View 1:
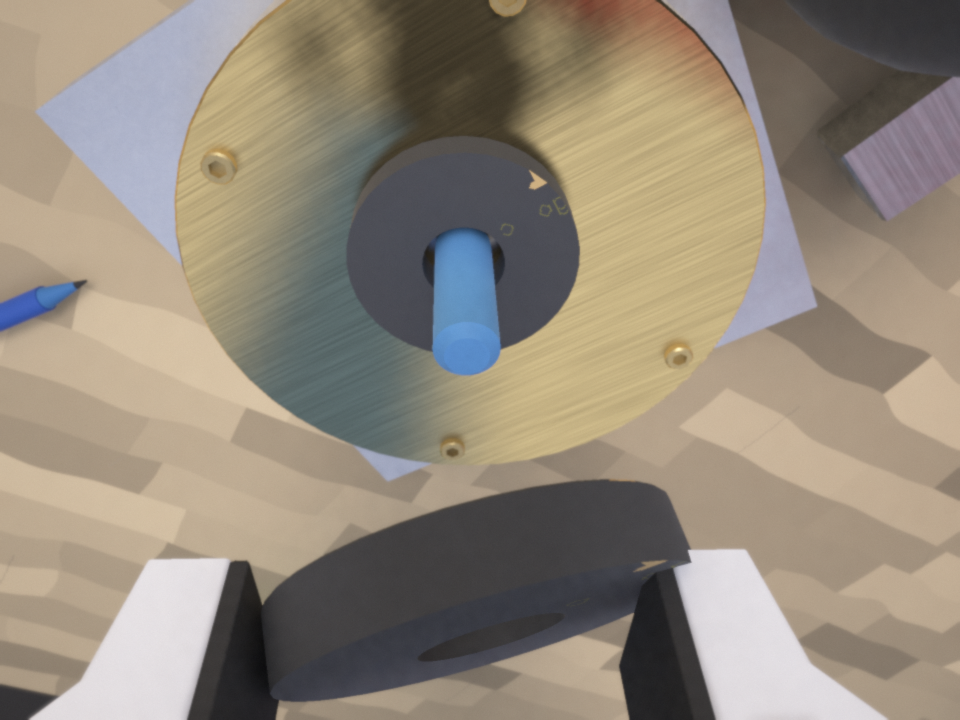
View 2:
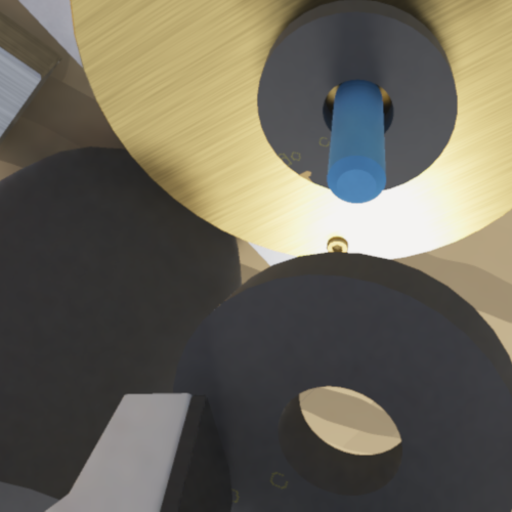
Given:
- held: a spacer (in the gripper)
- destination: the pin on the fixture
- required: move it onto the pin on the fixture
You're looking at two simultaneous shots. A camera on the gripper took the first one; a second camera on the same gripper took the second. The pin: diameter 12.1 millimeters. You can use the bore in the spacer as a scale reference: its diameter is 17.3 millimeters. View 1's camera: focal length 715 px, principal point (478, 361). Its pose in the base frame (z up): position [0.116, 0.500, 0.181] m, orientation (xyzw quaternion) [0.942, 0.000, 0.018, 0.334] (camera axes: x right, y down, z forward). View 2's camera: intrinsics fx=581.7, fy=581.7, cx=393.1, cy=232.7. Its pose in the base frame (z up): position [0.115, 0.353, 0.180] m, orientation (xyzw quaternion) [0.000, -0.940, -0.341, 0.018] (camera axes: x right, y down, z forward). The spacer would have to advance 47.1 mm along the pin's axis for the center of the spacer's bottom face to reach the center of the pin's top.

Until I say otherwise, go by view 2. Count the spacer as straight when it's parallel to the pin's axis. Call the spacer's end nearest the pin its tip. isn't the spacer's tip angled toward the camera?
no

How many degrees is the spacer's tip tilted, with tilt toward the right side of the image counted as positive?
14°

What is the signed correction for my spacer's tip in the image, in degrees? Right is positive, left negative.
-14°

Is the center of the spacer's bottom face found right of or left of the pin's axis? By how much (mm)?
right, 0.6 mm

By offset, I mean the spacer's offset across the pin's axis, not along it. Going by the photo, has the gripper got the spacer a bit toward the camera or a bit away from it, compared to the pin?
A bit away from the camera, 6.0 mm.

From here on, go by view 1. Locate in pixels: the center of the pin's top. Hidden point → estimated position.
(467, 356)

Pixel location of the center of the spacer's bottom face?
(473, 565)

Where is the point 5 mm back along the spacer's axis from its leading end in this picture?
(484, 607)

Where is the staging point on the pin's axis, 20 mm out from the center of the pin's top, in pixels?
(469, 438)

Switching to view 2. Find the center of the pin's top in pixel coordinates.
(356, 186)

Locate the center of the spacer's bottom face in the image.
(355, 405)

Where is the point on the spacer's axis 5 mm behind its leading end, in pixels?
(345, 426)

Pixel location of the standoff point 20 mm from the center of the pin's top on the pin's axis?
(354, 252)

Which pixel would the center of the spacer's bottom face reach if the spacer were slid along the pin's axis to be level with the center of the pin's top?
(358, 209)

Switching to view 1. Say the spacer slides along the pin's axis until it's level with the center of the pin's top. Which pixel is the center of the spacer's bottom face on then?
(465, 328)
